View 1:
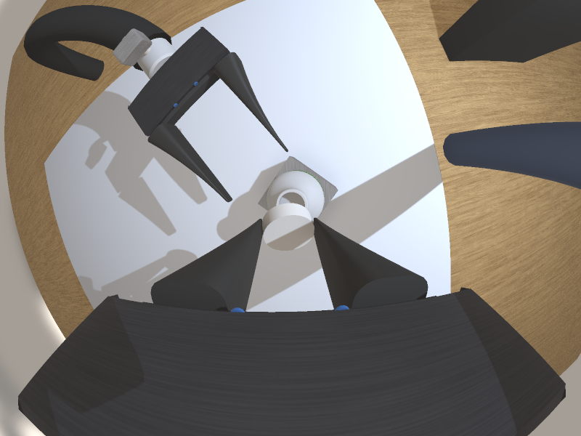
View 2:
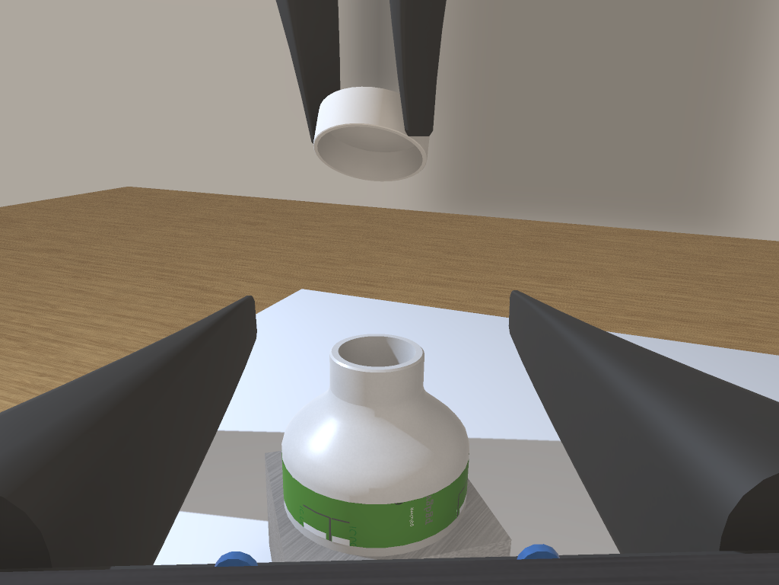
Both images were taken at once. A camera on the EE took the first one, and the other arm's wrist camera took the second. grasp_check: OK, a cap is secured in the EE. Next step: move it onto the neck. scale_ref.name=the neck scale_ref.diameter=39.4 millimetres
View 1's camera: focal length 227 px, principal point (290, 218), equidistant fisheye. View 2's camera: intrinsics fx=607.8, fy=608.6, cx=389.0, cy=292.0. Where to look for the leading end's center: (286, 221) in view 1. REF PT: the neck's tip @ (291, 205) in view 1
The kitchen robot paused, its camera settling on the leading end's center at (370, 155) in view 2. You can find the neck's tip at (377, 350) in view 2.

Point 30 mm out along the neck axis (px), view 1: (288, 210)
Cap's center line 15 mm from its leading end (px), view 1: (289, 234)
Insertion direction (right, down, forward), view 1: [0.12, -0.24, 0.96]
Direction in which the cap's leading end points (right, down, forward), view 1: [-0.16, -0.68, 0.71]
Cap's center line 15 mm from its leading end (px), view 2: (374, 120)
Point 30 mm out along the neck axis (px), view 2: (378, 281)
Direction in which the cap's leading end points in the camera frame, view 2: [-0.12, 0.96, -0.27]
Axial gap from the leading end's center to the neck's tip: 78.9 mm
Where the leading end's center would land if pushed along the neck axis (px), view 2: (368, 347)
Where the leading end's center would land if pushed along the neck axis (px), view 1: (295, 205)
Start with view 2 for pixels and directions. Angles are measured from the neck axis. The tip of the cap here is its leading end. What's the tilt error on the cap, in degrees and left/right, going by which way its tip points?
6.5° left
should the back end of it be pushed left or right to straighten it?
left
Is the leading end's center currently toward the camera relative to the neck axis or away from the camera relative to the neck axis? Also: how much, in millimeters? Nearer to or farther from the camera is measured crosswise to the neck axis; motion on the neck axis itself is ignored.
Away, 3.3 mm
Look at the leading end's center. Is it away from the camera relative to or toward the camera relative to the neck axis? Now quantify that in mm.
Away, 3.3 mm
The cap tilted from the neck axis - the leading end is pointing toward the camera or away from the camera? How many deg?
Toward, 33.3°
